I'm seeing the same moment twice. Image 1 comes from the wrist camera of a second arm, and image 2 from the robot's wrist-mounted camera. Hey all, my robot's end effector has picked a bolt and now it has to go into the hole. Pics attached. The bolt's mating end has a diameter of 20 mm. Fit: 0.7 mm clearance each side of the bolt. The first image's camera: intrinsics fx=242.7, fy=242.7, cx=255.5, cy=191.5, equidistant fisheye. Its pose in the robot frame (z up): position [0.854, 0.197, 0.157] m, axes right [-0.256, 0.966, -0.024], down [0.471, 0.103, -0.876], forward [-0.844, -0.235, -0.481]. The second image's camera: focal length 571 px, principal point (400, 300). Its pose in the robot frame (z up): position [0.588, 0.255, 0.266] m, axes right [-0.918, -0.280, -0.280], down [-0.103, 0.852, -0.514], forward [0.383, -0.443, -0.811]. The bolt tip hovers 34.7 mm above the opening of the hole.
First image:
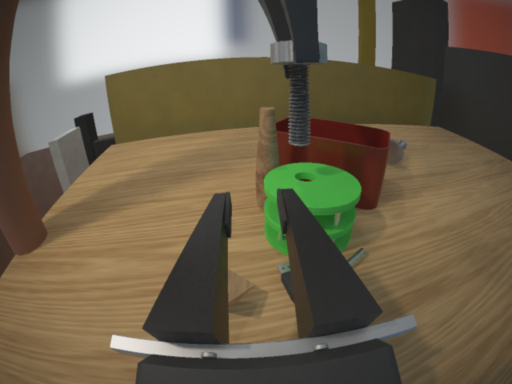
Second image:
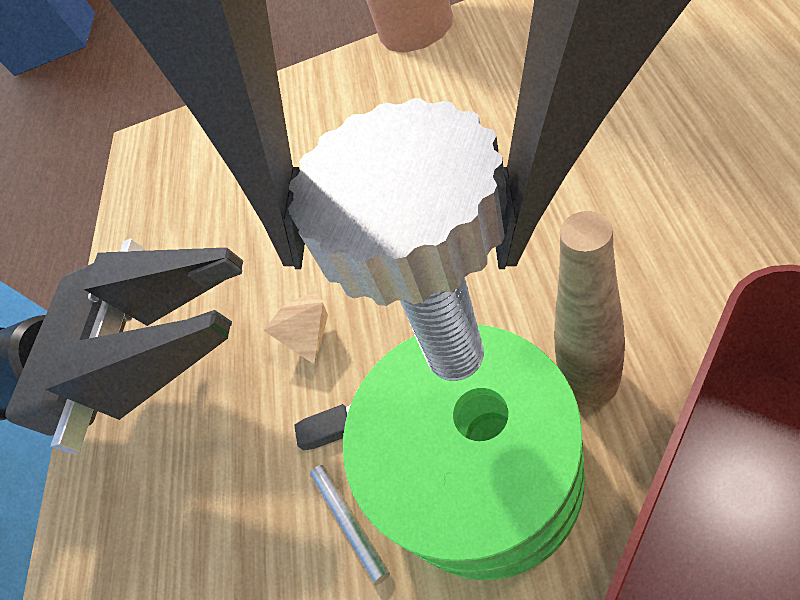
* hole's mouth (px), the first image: (305, 176)
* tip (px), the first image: (299, 143)
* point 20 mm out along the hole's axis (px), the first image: (306, 157)
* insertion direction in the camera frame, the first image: [0.02, 0.88, 0.48]
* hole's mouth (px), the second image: (480, 413)
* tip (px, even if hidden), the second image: (455, 356)
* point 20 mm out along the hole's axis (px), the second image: (470, 394)
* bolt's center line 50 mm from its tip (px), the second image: (425, 272)
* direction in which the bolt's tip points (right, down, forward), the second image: [0.24, 0.54, 0.81]
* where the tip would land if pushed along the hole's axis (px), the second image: (473, 394)
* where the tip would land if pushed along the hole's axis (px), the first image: (297, 177)
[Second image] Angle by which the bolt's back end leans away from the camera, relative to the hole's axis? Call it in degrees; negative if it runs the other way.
0
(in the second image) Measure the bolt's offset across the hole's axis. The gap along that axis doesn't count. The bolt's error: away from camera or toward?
Away from the camera.
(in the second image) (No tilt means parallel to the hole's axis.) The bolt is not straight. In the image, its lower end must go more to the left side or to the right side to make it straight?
right
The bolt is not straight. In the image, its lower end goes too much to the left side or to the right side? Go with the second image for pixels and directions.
left
